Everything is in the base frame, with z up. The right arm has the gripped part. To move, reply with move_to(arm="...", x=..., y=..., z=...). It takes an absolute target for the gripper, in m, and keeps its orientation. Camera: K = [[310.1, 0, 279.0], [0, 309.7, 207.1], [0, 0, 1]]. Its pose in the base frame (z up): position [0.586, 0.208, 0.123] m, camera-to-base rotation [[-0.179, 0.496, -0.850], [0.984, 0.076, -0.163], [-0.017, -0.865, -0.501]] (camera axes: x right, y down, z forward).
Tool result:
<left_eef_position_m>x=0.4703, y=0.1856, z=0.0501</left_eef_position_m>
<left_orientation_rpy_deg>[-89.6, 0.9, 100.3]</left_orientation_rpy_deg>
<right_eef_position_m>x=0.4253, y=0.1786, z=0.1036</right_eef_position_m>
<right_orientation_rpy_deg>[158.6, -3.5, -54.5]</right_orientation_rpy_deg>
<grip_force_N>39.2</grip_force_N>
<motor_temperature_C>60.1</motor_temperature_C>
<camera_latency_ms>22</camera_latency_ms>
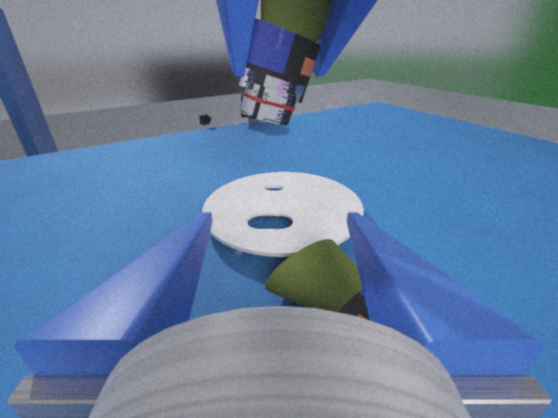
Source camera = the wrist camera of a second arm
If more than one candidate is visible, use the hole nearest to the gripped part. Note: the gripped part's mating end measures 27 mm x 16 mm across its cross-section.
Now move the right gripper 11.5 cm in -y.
move_to(arm="right", x=0.4253, y=0.0636, z=0.1036)
